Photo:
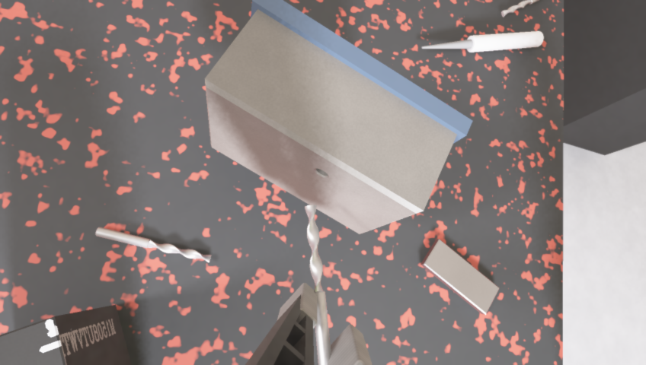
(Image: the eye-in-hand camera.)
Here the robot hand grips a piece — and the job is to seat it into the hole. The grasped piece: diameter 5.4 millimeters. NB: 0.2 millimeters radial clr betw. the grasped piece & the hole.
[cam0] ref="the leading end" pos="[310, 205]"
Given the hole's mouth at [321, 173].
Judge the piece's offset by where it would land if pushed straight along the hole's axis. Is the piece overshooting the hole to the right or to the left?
right
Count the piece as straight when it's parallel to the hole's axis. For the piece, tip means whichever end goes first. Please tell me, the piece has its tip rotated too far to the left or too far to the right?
Too far to the left.
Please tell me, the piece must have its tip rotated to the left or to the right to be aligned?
To the right.
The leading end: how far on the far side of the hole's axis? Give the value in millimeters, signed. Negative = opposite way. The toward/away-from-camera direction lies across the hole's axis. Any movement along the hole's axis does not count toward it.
11.8
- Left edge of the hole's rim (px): [315, 169]
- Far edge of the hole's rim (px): [320, 175]
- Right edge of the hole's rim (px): [327, 176]
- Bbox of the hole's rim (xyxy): [315, 169, 327, 177]
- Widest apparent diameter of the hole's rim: 14 px
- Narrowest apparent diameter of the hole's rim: 5 px
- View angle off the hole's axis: 70 degrees
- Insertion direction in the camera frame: [0.46, -0.82, 0.33]
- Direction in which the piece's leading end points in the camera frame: [-0.10, -0.95, 0.30]
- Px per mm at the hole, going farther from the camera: 0.8
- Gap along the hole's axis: 11.2 mm
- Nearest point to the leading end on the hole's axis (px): [308, 195]
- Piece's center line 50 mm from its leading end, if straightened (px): [250, 313]
